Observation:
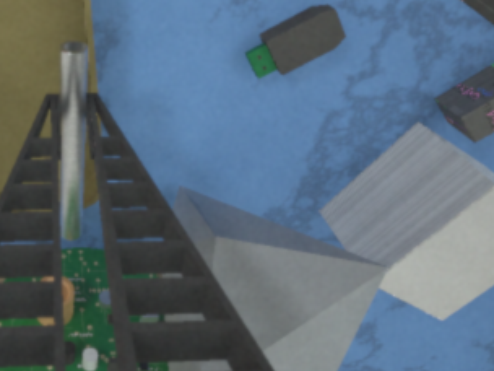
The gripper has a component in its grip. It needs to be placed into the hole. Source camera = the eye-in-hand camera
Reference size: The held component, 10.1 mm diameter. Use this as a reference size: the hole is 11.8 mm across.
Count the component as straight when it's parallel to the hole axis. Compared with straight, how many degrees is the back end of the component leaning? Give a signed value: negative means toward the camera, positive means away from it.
-5.4°
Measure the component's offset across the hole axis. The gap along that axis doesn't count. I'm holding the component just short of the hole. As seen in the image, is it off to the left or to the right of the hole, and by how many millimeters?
To the right, 5.8 mm
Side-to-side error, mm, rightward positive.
5.8 mm
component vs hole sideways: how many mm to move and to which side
5.8 mm, left
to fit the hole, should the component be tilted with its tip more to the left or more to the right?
left
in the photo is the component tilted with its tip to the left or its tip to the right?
right
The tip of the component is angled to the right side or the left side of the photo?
It is angled to the right side.
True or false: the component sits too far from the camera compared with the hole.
True
